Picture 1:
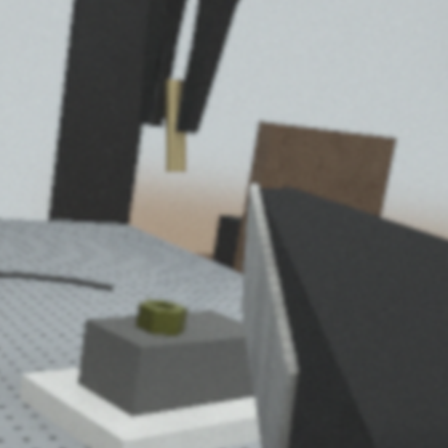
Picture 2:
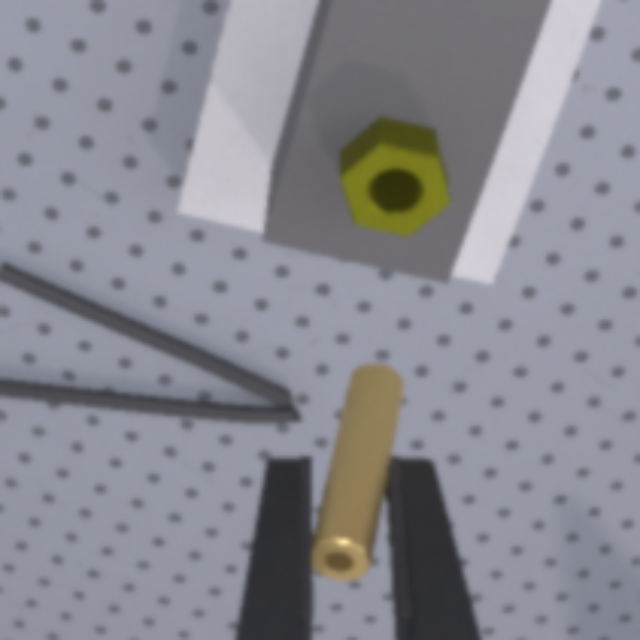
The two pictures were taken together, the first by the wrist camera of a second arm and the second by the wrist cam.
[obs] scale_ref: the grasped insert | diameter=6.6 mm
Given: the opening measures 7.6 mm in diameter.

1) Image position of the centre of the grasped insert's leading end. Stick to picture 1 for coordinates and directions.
(175, 171)
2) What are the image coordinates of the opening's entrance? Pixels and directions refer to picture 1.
(163, 305)
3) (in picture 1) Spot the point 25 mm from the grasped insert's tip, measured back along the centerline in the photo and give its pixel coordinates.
(176, 91)
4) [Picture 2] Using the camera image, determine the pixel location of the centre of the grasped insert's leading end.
(376, 384)
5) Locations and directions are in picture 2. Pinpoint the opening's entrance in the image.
(395, 192)
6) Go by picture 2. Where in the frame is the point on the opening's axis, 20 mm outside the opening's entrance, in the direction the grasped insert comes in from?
(397, 272)
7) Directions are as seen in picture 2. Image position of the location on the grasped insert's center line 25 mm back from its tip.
(344, 537)
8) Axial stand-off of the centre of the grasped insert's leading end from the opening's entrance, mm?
43.3 mm
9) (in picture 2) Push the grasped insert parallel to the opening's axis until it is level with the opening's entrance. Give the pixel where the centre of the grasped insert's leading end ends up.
(375, 193)
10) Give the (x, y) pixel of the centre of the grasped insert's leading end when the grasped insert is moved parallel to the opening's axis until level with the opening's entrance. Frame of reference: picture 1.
(156, 302)
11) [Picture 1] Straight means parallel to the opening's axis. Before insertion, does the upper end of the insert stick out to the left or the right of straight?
left
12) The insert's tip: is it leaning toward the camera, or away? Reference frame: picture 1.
toward
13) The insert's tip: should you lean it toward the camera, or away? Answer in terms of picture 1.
away
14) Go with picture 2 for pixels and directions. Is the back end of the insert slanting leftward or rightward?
It slants leftward.
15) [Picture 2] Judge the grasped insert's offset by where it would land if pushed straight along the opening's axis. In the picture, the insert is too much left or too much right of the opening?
Too much left
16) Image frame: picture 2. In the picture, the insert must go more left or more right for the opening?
More right
